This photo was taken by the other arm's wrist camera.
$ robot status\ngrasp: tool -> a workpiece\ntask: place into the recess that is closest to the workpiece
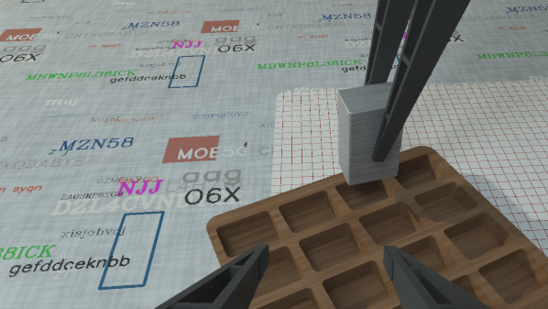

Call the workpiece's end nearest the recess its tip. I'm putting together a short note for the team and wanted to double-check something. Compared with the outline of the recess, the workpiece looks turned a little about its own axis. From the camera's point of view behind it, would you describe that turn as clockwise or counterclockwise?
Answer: Clockwise
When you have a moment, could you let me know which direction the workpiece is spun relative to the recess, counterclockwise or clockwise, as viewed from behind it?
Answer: Clockwise
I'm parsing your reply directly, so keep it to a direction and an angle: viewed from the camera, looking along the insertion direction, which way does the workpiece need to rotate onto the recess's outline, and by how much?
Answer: counterclockwise 11°
